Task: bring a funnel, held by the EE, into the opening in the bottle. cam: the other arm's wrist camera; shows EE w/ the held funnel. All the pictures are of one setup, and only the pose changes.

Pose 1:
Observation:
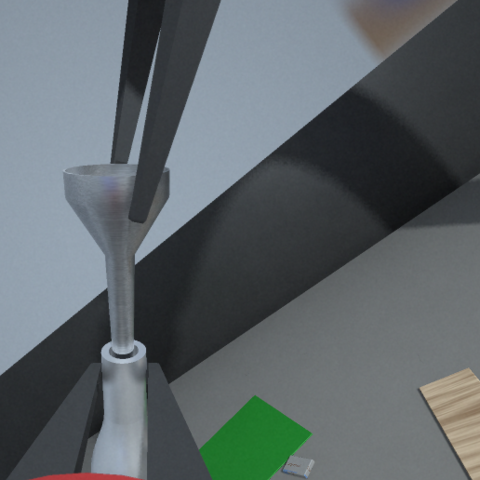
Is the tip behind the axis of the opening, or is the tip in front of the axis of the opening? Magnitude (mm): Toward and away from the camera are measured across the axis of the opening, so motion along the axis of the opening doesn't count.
0 mm
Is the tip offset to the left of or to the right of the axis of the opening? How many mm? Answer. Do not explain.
0 mm
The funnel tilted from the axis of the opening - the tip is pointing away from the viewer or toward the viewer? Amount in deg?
2 degrees away
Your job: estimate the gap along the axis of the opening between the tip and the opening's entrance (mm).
1

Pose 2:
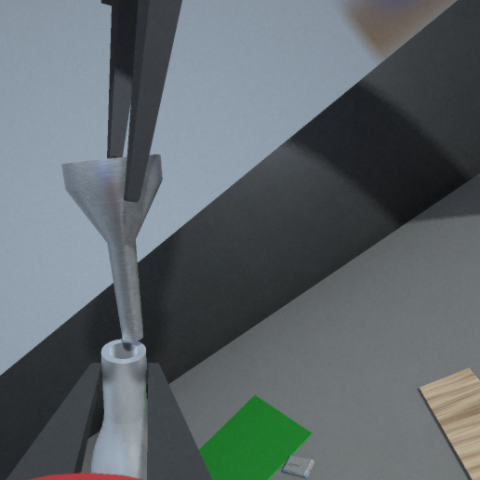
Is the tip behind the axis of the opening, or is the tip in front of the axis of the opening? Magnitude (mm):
4 mm behind
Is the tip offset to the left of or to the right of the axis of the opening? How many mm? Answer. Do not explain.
4 mm right
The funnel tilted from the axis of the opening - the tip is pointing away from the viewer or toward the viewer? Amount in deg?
4 degrees toward
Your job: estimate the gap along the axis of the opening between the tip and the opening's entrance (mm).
5
